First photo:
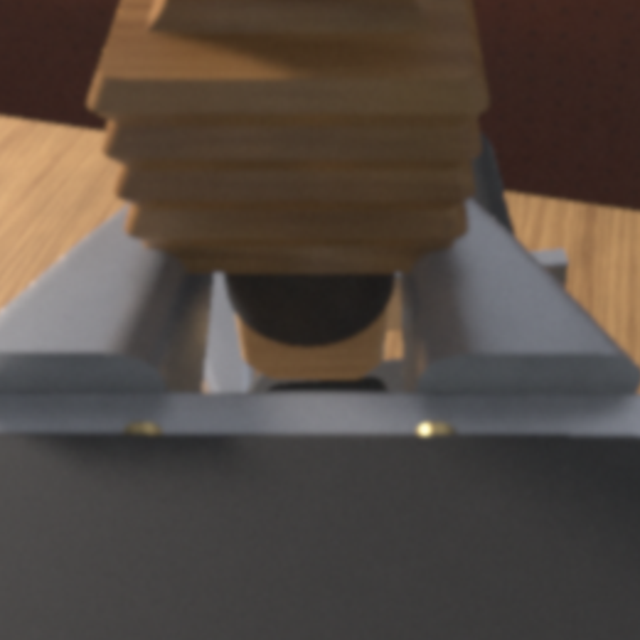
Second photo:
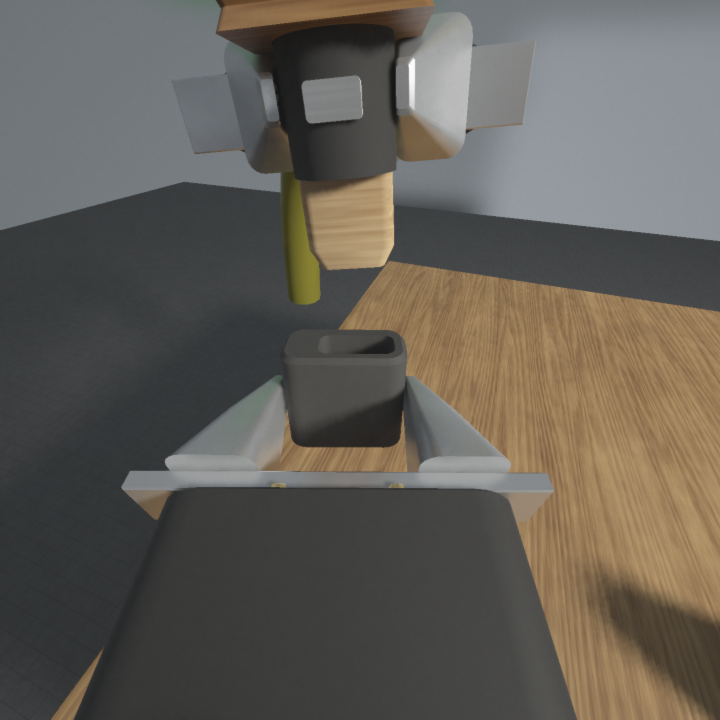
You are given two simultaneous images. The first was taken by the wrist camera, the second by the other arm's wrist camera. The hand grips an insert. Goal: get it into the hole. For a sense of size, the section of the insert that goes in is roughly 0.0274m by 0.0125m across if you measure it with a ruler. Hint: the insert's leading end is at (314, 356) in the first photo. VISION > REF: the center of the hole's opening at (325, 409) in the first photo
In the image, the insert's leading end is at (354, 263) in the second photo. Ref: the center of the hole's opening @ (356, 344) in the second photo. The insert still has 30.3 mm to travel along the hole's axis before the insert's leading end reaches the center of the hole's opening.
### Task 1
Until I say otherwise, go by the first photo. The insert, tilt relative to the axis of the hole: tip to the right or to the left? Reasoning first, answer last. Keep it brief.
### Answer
Tip at (314, 356)
50 mm back along its center line: (306, 193)
If it were straight, that would be at (280, 205)
The difference has a component of 28.1 px to the right
At about 6.38 px/mm, that's 28.1 / 6.38 = 4.4 mm
Its rear end leans asin(4.4 / 50) = 5° that way, so its tip points to the left
Final answer: left
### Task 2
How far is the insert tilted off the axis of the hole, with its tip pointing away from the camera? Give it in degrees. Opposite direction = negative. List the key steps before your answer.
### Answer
If it were straight, the insert would be seen about 27° from end-on
It's seen about 29° from end-on
Its rear end leans 29 - 27 = 2° further from the camera, so its tip points nearer to the camera
Final answer: -2
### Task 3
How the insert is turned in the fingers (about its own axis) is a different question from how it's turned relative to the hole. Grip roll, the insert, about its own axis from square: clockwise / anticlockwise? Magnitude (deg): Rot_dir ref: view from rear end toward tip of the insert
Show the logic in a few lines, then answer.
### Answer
Across its tip, its midline runs from (262, 356) to (367, 356)
Square in the fingers, that would run from (262, 356) to (367, 356)
So it's rolled about 0°
Final answer: 0 degrees
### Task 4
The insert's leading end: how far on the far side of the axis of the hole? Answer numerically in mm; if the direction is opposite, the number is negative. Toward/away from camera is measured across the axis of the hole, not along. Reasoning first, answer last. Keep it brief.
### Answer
The first photo: tip at (314, 356), hole at (325, 409)
The second photo: tip at (354, 263), hole at (356, 344)
Let g be the gap along the axis, d the offset away from the first photo's camera, and s the offset to the right in the first photo
s ≈ 0.3 mm
In the first photo it looks 10.0 mm out along the axis: 0.41 g + 0.91 d = 10.0
In the second photo it looks 27.4 mm out along the axis: 0.86 g - 0.5 d - 0.09 s = 27.4
Solving: g = 30.3 mm, d = -2.7 mm
Final answer: -2.7
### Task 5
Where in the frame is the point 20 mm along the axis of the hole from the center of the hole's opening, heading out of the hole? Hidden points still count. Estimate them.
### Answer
(316, 368)
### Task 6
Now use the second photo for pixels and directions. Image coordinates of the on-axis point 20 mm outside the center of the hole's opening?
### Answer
(356, 294)
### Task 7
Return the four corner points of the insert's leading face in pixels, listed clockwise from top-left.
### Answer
(325, 260), (384, 256), (384, 266), (321, 270)
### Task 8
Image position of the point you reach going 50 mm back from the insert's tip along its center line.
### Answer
(336, 75)
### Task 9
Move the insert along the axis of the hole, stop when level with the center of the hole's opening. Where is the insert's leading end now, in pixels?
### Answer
(354, 340)
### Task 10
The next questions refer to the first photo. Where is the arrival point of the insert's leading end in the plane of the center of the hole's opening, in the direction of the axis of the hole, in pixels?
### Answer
(329, 420)
